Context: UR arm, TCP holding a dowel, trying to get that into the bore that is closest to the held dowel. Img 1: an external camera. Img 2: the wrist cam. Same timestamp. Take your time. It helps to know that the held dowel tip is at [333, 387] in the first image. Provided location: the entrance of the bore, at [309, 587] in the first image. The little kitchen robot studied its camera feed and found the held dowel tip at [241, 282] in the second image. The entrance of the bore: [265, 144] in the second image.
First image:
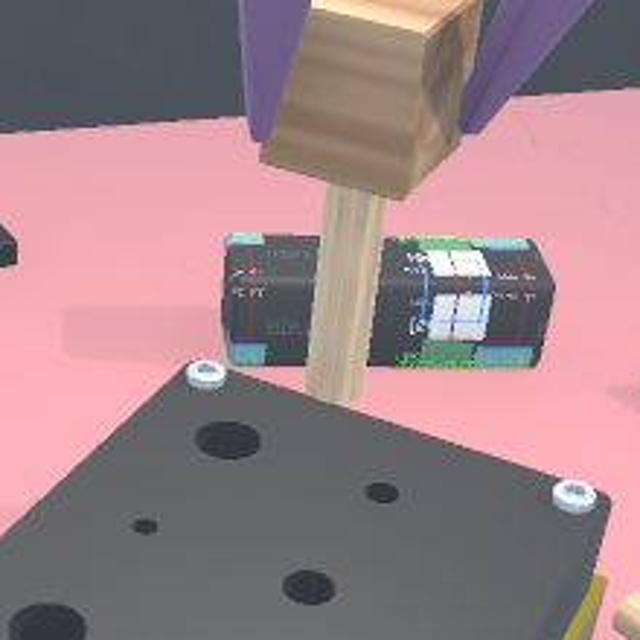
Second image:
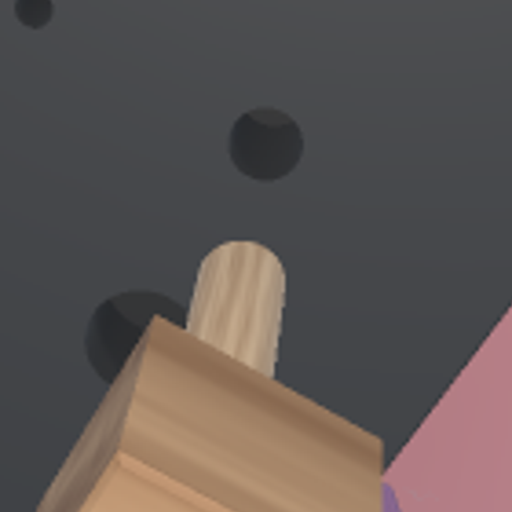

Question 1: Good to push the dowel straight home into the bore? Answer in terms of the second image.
Yes. It's lined up and straight, so guide it straight in.
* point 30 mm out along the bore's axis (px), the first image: [331, 406]
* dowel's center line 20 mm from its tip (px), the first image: [351, 243]
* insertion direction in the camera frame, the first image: [-0.07, 0.77, 0.63]
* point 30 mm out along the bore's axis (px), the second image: [244, 268]
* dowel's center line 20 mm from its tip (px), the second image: [220, 395]
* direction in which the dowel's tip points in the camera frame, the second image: [0.11, -0.57, 0.81]
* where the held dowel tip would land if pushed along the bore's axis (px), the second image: [265, 144]
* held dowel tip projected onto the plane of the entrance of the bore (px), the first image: [309, 587]
